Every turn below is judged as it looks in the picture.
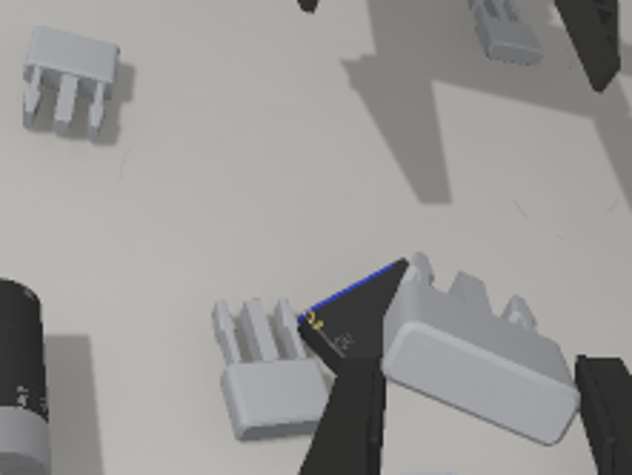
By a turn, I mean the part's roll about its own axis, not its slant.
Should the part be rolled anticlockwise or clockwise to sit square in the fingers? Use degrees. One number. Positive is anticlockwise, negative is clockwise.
25
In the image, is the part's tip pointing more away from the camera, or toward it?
Away
